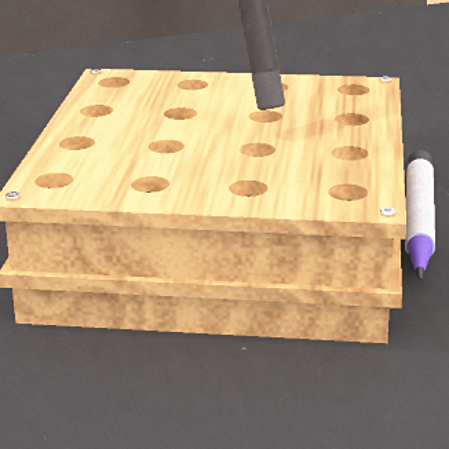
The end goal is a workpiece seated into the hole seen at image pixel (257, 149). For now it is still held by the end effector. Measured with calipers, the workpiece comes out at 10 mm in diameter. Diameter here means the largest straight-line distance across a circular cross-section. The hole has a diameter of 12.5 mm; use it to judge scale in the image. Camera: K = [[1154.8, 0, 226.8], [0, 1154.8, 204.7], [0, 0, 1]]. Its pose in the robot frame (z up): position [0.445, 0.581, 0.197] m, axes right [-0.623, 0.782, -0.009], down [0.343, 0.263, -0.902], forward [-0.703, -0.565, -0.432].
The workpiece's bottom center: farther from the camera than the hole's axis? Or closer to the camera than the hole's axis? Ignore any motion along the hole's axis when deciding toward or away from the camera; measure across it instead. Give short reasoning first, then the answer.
Bottom at [271, 108], hole at [257, 149]
Gap along the axis ≈ 10.2 mm
Pushed straight in, it lands at [271, 135]
Its miss has a component of 14.2 px farther from the camera
Scale that way ≈ 1.11 px/mm
Offset = 14.2 / 1.11 = 12.8 mm
Final answer: farther

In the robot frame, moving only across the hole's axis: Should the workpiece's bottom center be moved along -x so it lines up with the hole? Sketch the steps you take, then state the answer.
Move right ≈ -4.9 mm, along [-0.60, 0.80, 0.00]
Move farther from the camera ≈ -12.9 mm, along [-0.80, -0.60, 0.00]
x: -4.9 × -0.6 + -12.9 × -0.8 = 13.3 mm
Final answer: no

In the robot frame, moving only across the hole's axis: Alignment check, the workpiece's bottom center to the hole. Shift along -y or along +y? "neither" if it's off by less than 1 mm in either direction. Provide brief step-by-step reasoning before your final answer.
Move right ≈ -4.9 mm, along [-0.60, 0.80, 0.00]
Move farther from the camera ≈ -12.9 mm, along [-0.80, -0.60, 0.00]
y: -4.9 × 0.8 + -12.9 × -0.6 = 3.8 mm
Final answer: +y

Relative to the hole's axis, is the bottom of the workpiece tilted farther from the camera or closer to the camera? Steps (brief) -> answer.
If it were straight, the workpiece would be seen about 69° from end-on
It's seen about 88° from end-on
Its back end leans 88 - 69 = 19° farther from the camera, so its bottom points closer to the camera
Final answer: closer

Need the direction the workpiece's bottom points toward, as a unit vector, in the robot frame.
[0.14, 0.34, -0.93]

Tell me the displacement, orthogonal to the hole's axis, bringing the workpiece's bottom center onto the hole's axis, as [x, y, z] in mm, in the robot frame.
[13.2, 3.8, 0.0]

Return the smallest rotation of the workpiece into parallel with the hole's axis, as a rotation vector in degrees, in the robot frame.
[-20, 8, 0]

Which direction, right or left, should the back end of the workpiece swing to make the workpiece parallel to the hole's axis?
right

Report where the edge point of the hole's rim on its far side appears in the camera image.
[257, 142]

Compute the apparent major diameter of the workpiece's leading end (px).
23

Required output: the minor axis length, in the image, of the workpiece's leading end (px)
1

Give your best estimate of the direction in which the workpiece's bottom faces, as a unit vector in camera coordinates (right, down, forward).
[0.19, 0.98, 0.11]

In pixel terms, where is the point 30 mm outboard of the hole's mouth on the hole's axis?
[257, 65]

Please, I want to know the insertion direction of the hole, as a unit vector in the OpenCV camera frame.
[0.01, 0.90, 0.43]

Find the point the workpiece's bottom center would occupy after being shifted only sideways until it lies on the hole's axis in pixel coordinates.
[257, 121]

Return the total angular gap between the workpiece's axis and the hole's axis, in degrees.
21
